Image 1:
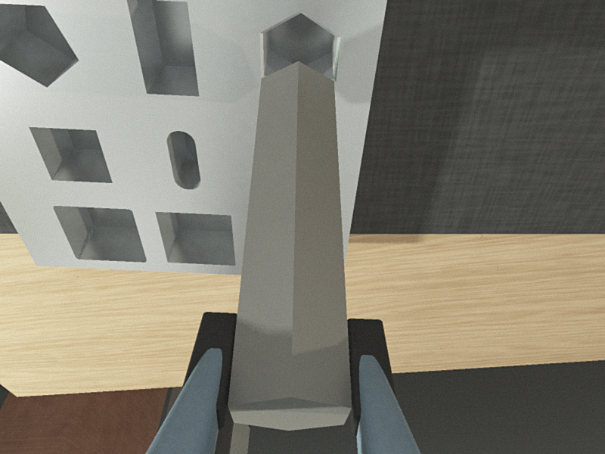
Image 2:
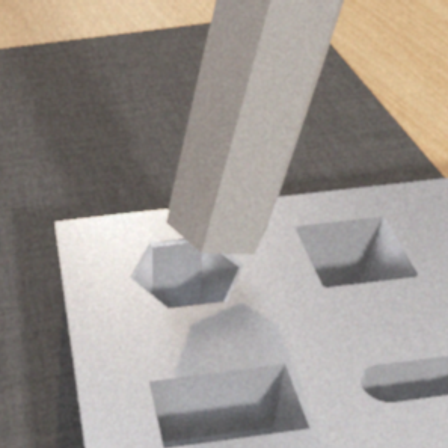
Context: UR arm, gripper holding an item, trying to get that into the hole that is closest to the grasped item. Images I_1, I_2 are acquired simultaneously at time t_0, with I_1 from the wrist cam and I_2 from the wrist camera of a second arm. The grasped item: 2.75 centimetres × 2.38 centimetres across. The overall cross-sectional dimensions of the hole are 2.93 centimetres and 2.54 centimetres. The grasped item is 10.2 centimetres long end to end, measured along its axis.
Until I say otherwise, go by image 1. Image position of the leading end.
(297, 97)
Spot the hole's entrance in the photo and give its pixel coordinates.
(299, 58)
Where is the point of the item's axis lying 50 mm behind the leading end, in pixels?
(294, 213)
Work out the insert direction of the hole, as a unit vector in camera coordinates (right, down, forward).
[0.02, -0.69, 0.73]
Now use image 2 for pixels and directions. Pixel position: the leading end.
(217, 225)
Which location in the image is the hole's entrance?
(186, 270)
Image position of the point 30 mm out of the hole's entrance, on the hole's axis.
(190, 176)
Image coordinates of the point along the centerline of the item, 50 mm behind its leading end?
(272, 30)
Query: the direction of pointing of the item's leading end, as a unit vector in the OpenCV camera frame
[-0.15, 0.70, 0.70]
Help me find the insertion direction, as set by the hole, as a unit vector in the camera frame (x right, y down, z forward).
[0.03, 0.67, 0.74]
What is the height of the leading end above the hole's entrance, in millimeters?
14.3 mm
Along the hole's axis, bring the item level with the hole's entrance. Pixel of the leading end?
(214, 267)
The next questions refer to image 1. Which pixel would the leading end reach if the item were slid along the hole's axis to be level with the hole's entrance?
(298, 78)
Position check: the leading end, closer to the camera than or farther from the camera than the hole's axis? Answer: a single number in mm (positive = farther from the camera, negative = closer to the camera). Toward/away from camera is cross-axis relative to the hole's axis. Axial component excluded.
7.5
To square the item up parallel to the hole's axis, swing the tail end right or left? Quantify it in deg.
Left, 2°
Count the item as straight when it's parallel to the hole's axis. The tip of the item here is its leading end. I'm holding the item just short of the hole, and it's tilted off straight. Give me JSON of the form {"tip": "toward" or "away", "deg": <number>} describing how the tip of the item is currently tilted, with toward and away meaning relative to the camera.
{"tip": "toward", "deg": 10}
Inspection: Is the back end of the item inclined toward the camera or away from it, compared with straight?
The back end is inclined 10° away from the camera.
